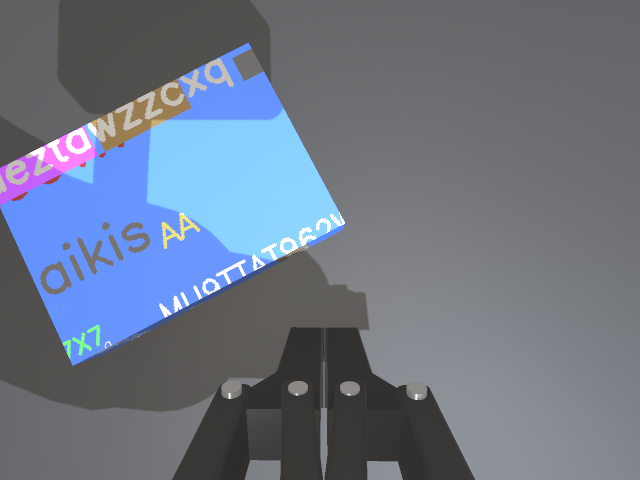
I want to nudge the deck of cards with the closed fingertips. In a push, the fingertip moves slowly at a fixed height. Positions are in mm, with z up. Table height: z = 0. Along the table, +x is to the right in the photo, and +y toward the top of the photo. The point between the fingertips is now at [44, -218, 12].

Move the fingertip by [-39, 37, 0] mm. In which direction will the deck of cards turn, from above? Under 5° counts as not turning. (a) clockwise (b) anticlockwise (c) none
c
